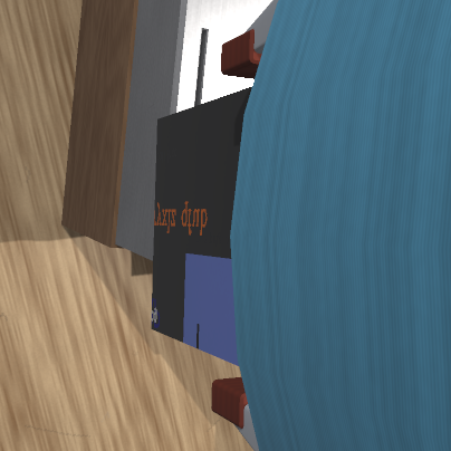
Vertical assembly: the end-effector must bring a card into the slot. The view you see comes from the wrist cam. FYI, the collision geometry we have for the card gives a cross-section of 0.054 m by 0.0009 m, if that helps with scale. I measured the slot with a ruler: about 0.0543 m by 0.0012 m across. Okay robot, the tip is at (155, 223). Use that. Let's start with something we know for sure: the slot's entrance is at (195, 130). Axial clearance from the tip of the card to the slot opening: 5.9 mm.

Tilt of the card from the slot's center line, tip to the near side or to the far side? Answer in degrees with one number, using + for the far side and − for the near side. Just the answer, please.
4
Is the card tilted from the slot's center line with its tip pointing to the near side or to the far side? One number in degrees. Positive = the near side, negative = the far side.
-4
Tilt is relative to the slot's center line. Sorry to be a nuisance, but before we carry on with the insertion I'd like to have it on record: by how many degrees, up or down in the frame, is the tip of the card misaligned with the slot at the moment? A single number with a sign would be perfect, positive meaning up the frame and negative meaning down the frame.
-5°
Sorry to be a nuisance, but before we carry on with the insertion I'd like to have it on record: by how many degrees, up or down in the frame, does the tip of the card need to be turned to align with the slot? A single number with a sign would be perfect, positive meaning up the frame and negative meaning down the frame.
+5°
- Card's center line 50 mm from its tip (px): (221, 226)
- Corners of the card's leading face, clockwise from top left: (156, 124), (160, 125), (154, 323), (150, 323)
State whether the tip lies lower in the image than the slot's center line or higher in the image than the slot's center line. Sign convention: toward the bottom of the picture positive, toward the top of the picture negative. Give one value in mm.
26.2
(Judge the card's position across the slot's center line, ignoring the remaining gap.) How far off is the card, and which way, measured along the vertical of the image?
26.2 mm toward the bottom
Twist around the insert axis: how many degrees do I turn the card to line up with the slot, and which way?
2°, clockwise
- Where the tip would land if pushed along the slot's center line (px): (148, 221)
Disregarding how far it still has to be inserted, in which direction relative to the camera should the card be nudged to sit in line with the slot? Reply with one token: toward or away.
away
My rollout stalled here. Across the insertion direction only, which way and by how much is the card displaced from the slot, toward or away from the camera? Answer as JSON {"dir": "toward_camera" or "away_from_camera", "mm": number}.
{"dir": "toward_camera", "mm": 7.5}
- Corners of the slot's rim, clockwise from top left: (202, 33), (206, 34), (187, 225), (183, 225)
